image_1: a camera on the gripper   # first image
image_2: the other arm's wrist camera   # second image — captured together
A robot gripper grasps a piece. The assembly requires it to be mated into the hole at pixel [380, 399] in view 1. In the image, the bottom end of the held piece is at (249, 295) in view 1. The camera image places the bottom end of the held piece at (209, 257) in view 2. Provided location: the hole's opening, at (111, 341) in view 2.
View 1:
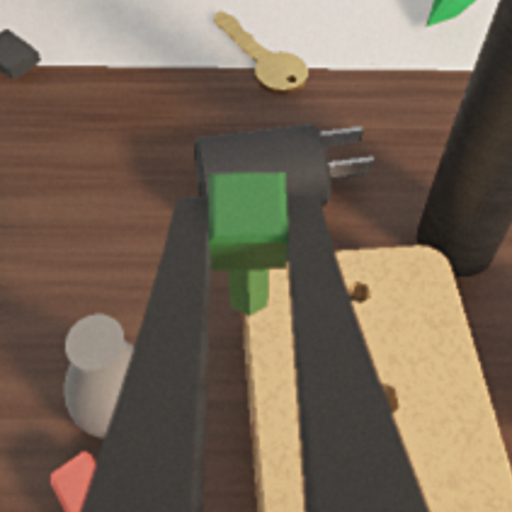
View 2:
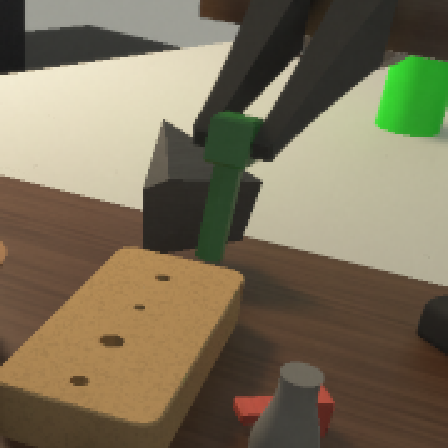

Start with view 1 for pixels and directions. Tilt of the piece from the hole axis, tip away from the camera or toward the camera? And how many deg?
away, 7°

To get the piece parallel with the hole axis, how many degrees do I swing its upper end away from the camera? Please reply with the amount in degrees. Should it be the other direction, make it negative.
+7
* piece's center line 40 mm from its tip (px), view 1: (247, 211)
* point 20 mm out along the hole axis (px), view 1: (392, 367)
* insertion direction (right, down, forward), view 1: [-0.01, 0.68, 0.74]
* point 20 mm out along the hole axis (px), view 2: (115, 292)
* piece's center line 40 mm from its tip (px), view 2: (237, 126)
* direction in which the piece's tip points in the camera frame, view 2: [-0.15, 0.87, 0.48]
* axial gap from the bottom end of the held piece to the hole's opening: 44.4 mm
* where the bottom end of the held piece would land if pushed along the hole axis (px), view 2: (191, 374)
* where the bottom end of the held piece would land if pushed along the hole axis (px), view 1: (246, 378)

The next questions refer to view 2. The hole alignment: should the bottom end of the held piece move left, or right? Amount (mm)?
left, 29.4 mm

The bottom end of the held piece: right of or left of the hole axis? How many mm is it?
right, 29.4 mm
